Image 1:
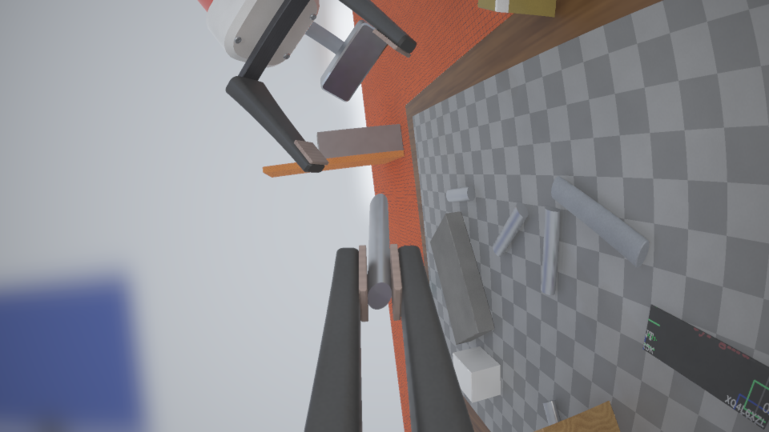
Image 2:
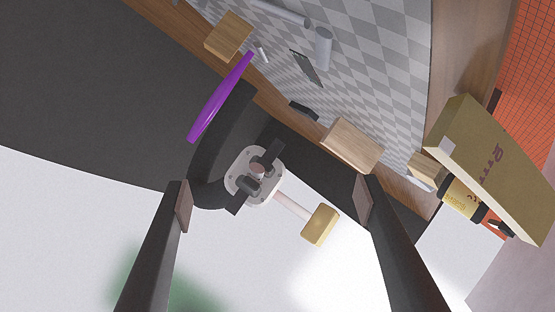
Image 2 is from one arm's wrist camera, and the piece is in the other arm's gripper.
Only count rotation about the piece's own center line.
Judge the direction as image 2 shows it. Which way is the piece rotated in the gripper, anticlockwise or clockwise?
anticlockwise
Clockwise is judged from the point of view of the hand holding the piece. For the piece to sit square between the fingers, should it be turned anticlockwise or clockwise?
anticlockwise
